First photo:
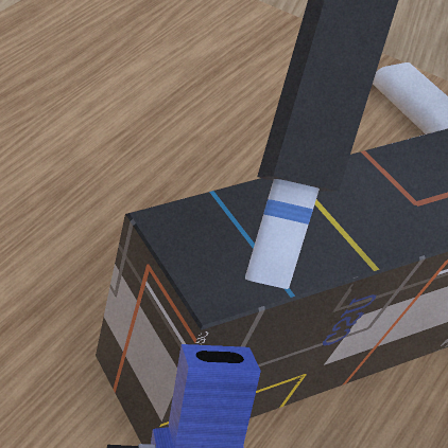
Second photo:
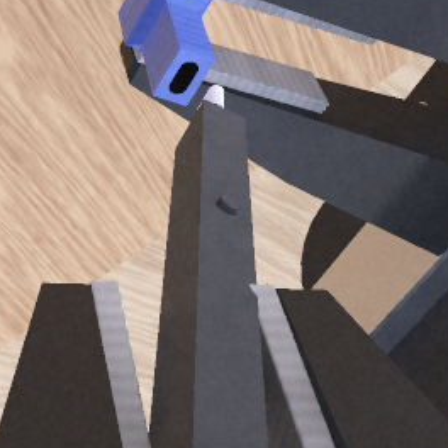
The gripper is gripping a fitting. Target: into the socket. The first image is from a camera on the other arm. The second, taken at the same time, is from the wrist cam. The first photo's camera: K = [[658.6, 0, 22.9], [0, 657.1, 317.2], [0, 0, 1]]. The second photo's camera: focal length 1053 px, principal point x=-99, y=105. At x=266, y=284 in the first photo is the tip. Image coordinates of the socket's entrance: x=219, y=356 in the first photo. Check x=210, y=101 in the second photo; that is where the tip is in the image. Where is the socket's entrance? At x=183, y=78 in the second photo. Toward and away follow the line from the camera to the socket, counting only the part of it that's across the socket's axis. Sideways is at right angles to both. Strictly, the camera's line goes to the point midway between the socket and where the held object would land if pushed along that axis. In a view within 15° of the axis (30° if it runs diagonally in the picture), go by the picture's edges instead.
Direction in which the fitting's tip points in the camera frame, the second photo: [0.27, -0.34, 0.90]
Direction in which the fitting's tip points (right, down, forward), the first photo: [-0.22, 0.96, 0.19]
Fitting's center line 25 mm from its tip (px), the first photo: x=340, y=36
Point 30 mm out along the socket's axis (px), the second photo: x=229, y=241
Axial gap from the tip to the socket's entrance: 9.2 mm
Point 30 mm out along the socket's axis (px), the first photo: x=274, y=74
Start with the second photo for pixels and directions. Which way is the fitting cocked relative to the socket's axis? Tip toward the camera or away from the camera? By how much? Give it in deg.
Away, 19 deg
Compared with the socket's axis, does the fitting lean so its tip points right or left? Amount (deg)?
Right, 6 deg
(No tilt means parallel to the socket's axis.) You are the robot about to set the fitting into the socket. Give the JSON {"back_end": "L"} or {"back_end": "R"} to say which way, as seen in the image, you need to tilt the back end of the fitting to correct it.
{"back_end": "R"}
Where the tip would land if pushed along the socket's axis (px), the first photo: x=249, y=358
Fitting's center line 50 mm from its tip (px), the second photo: x=206, y=319
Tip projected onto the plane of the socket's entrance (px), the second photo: x=196, y=58
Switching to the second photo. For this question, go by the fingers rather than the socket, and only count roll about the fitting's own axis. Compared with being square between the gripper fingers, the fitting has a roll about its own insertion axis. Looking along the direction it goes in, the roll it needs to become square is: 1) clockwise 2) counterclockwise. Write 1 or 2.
2
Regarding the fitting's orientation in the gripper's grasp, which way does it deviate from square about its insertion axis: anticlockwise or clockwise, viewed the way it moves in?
Clockwise
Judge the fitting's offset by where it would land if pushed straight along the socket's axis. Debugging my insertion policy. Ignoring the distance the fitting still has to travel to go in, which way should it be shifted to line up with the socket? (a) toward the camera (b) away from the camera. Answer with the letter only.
b
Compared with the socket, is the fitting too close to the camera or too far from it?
Too close
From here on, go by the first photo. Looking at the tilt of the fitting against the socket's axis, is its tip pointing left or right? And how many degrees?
Left, 4 deg
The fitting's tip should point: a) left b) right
b
